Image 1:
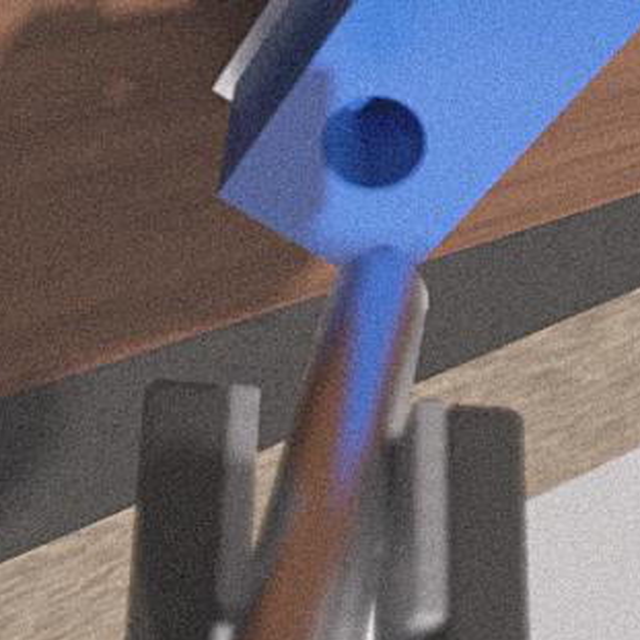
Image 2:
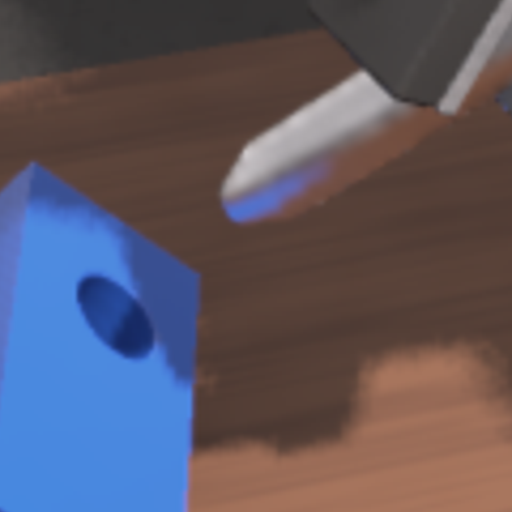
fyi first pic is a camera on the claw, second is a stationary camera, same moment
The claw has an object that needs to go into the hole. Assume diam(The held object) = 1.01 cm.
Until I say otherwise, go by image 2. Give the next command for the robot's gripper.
Tilt the object's back end 8° toward the top of the picture and 4° nearer to the camera, pivoting on its leading end. Move the object 0.9 mm toward the bottom of the picture and 1.2 mm further from the camera. Then push it straight in.
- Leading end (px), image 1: (385, 266)
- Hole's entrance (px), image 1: (373, 146)
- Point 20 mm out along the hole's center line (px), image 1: (371, 252)
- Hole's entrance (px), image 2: (118, 315)
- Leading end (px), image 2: (234, 204)
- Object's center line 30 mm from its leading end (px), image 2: (448, 70)
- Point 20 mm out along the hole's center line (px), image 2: (231, 217)
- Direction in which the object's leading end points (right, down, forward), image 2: [-0.75, 0.51, 0.42]
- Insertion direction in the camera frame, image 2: [-0.64, 0.60, 0.48]
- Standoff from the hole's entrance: 22.0 mm
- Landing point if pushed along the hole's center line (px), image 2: (109, 313)
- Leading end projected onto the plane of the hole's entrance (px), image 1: (386, 148)
